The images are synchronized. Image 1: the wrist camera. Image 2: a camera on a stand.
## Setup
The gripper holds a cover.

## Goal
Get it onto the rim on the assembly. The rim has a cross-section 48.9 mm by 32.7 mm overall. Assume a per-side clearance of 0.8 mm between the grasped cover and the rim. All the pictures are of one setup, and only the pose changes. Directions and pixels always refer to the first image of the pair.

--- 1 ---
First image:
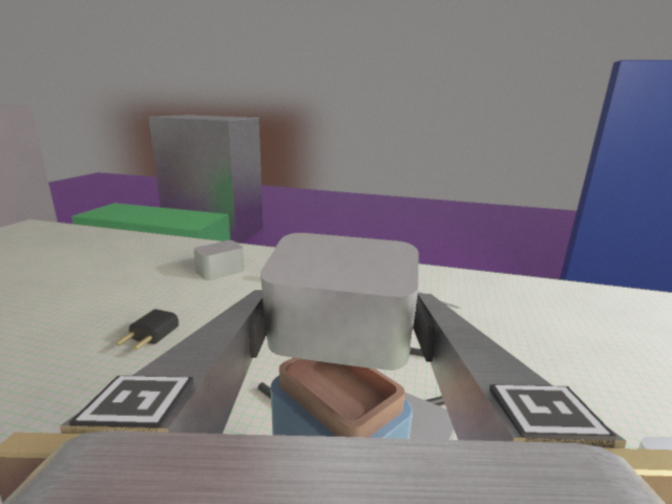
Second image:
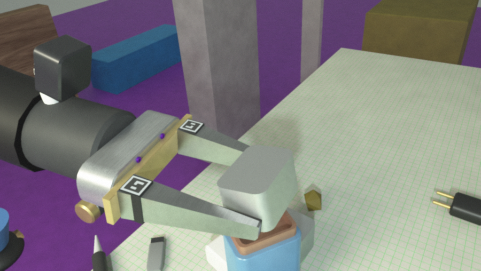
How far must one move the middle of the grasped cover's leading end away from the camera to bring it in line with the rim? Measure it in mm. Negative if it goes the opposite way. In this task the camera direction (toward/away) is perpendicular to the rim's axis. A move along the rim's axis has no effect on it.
-2.7
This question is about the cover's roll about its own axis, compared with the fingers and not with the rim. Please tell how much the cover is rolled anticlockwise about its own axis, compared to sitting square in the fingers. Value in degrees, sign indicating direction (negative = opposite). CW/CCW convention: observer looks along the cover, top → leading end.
-9
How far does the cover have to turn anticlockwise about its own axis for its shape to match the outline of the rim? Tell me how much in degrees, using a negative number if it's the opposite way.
-37
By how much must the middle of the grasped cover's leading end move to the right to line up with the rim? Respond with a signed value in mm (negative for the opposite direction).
-0.1

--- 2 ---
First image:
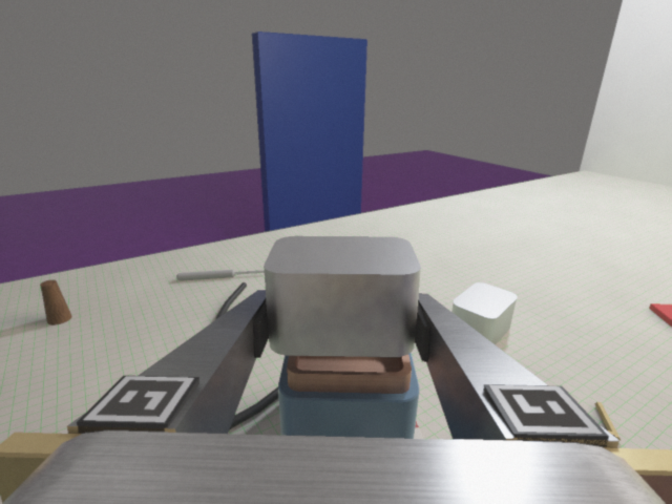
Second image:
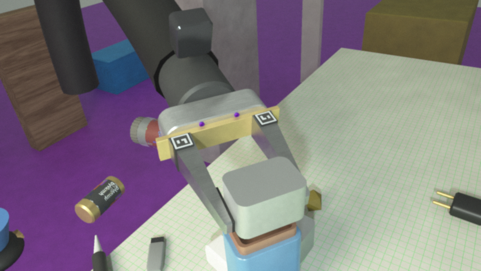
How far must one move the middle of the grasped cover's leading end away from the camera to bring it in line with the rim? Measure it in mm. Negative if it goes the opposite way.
0.7
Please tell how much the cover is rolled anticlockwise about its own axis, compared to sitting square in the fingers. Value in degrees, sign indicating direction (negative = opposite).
0
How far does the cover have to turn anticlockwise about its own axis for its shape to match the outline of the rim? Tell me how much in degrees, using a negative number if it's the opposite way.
0
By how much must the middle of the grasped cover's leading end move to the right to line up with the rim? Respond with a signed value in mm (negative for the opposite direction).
3.2

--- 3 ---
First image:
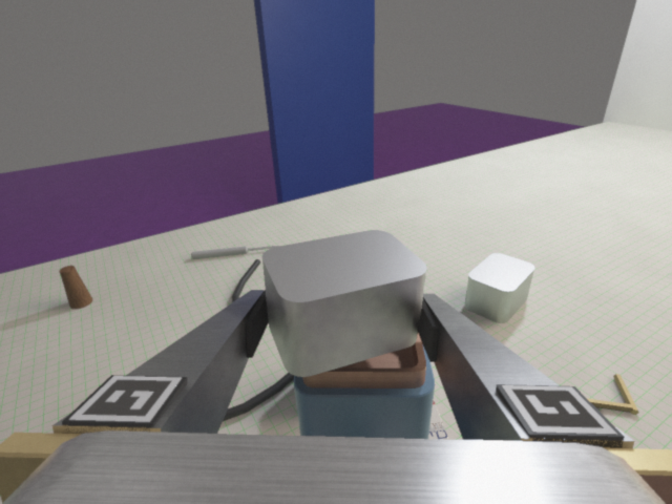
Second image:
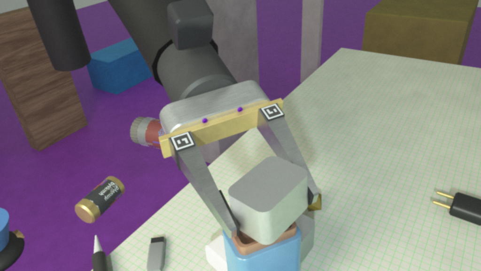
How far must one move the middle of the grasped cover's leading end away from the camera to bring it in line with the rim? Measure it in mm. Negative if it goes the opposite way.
-0.5
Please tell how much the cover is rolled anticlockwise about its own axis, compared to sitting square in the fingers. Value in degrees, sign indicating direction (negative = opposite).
23
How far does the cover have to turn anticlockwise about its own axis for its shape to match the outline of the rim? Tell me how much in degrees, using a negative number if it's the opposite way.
-24
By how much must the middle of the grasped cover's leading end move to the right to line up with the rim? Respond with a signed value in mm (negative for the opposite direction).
8.7
